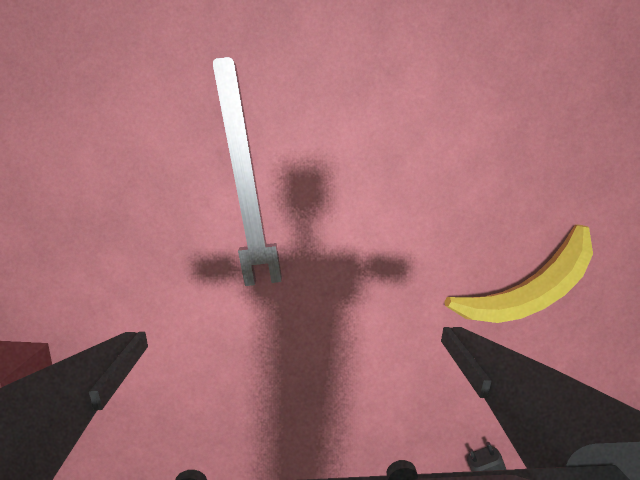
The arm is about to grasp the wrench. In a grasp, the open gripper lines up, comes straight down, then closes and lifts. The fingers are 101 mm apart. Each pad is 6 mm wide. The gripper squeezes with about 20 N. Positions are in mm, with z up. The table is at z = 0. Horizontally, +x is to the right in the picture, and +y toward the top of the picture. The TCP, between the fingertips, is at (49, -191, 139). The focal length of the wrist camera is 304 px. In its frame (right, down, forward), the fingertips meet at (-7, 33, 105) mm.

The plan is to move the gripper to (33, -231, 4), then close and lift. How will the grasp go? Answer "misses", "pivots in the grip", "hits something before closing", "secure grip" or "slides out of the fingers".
secure grip

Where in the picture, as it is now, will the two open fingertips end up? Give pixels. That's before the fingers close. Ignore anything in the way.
(216, 274) and (343, 274)

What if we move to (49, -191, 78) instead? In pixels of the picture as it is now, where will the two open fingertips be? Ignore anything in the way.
(202, 265) and (392, 265)

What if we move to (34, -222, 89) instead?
(175, 330) and (367, 327)
